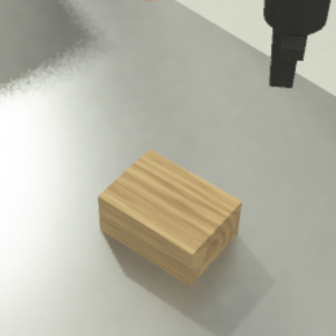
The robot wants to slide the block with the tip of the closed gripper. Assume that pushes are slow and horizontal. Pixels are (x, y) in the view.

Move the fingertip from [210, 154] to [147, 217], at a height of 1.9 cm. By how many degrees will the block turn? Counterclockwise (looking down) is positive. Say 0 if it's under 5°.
37
